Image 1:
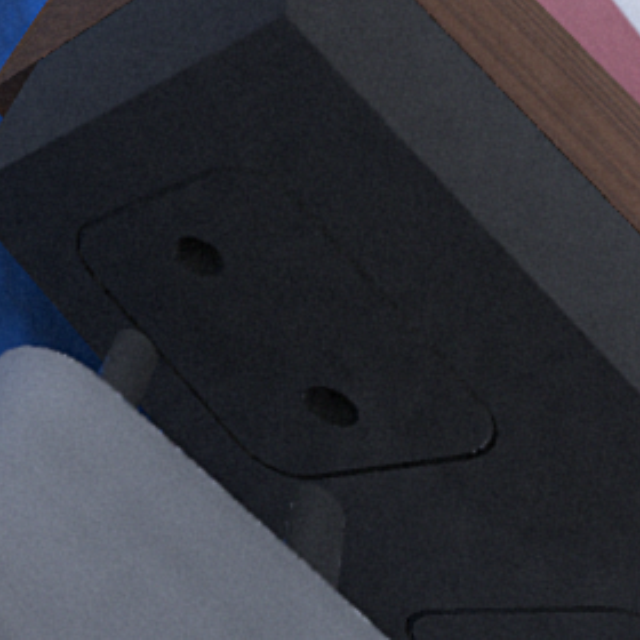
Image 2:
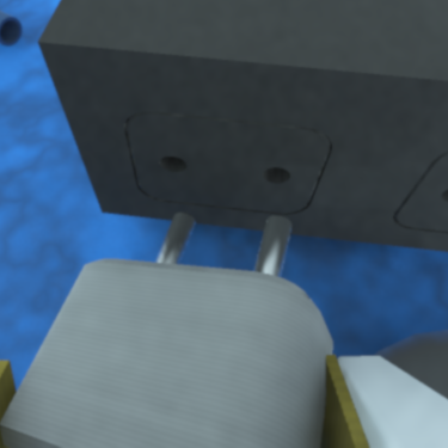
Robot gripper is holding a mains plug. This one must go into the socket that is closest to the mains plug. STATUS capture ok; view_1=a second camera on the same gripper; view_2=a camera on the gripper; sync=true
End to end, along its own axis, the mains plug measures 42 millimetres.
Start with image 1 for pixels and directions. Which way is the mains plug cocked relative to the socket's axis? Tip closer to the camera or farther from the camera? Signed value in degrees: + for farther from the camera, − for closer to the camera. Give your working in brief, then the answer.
If it were straight, the mains plug would be seen about 55° from end-on
It's seen about 46° from end-on
Its rear end leans 55 - 46 = 9° closer to the camera, so its tip points farther from the camera
Answer: 9
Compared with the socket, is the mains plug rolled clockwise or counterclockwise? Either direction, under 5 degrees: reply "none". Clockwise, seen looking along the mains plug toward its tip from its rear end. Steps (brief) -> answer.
Across its tip, its midline runs from [120, 330] to [341, 522]
Matched to the socket, that would run from [147, 309] to [305, 539]
So it's rolled about 24° counterclockwise
Answer: counterclockwise
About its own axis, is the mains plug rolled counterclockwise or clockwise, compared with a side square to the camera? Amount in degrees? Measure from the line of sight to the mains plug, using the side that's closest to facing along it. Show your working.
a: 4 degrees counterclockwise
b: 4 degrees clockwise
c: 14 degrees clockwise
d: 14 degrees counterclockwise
Across its tip, its midline runs from [120, 330] to [341, 522]
Square to the camera, that would run from [112, 349] to [353, 502]
So it's rolled about 14° clockwise
Answer: c
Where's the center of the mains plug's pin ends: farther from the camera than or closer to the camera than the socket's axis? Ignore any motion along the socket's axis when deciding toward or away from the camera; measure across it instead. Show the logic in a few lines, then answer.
Image 1: tip at [223, 419], socket at [263, 330]
Image 2: tip at [230, 218], socket at [224, 169]
Let g be the gap along the axis, d the offset away from image 1's camera, and s the offset to the right in image 1
s ≈ -2.3 mm
In image 1 it looks 8.7 mm out along the axis: 0.77 g + 0.64 d + 0.01 s = 8.7
In image 2 it looks 2.1 mm across the axis (right is positive): 0.7 d + 0.71 s = 2.1
Solving: g = 6.9 mm, d = 5.3 mm
Answer: farther
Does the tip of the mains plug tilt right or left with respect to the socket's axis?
right
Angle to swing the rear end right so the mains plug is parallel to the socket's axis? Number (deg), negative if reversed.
5
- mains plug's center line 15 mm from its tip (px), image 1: [180, 563]
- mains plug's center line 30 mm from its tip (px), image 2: [173, 392]
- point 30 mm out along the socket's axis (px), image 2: [203, 341]
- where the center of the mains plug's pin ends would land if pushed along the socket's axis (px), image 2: [233, 187]
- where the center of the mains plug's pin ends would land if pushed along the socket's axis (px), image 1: [234, 357]
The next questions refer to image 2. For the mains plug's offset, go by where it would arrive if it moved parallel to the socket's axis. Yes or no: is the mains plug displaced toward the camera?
No
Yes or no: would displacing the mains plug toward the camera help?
Yes
